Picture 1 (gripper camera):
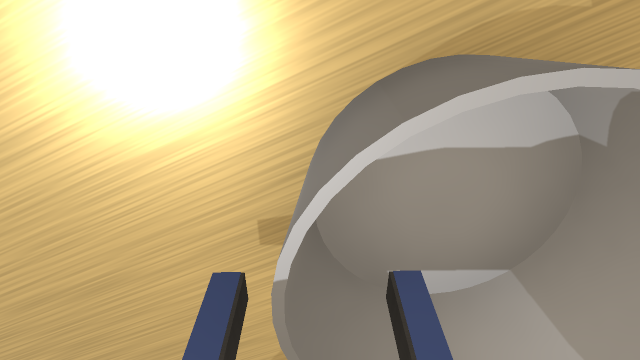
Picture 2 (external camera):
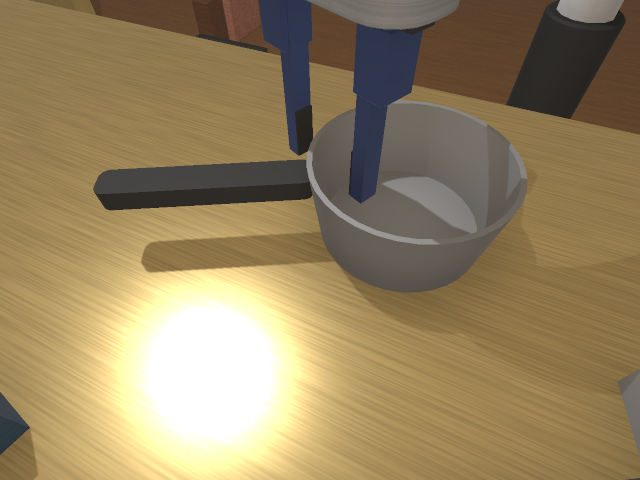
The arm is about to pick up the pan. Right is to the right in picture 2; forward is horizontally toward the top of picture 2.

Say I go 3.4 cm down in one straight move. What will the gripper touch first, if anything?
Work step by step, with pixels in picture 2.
Path of the gripper's tip: (330, 170) to (329, 202)
Height above the table: 3.0 cm to -0.4 cm
After 2.7 cm, a finger hits the pan at (361, 211).
Answer: The pan
